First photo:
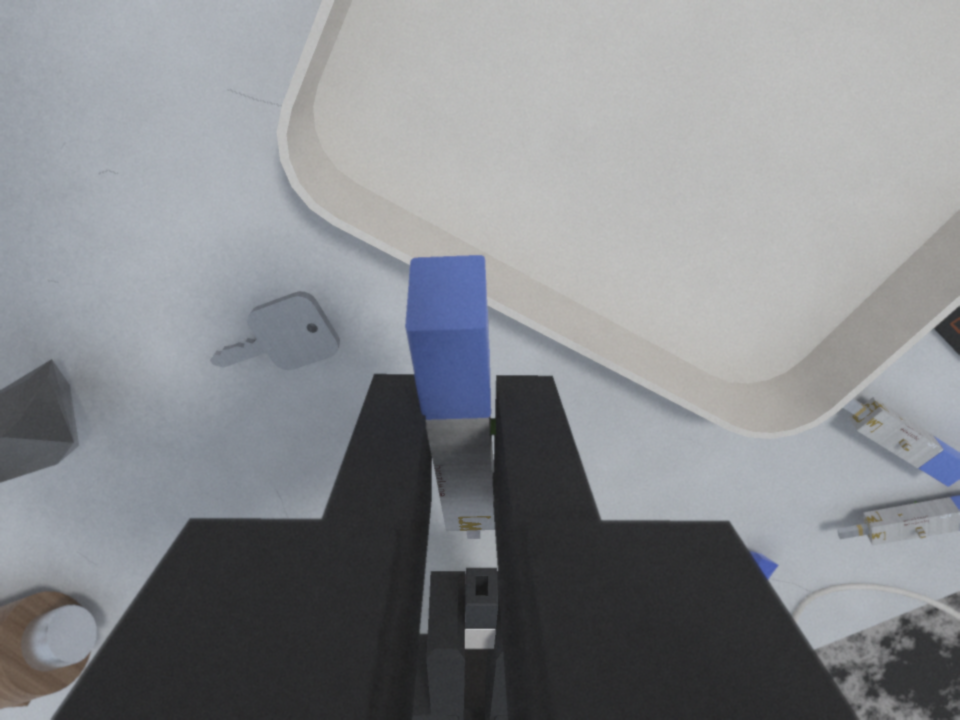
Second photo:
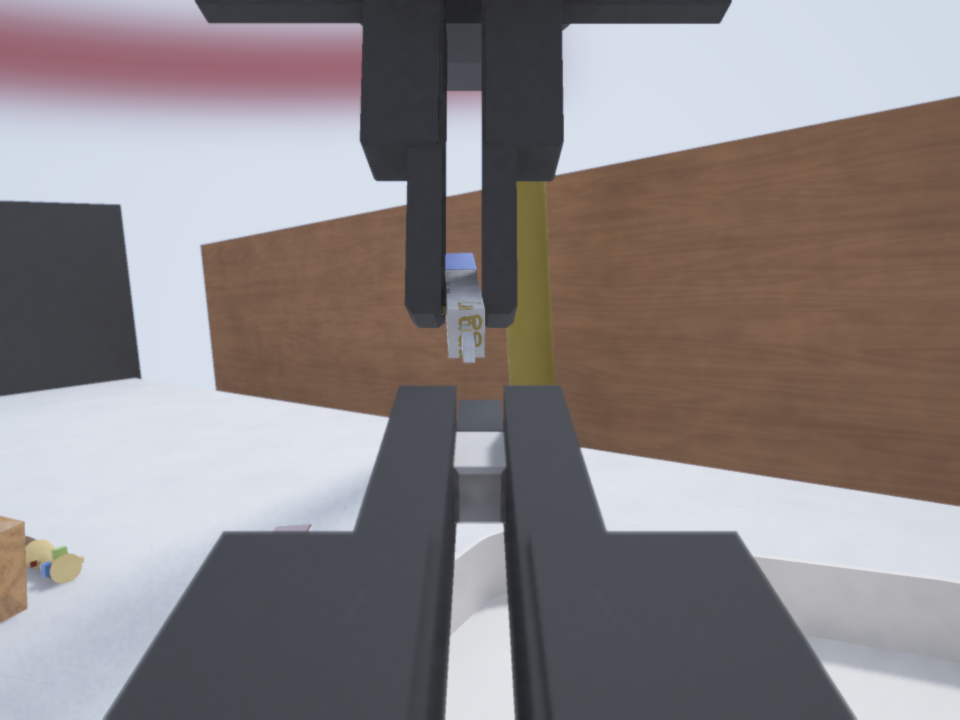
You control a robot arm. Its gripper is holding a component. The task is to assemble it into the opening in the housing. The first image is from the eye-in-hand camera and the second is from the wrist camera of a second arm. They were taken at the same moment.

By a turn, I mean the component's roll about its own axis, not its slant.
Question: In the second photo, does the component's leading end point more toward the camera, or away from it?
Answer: toward

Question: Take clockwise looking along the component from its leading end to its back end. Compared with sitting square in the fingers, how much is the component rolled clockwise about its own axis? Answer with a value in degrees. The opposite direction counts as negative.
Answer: 0
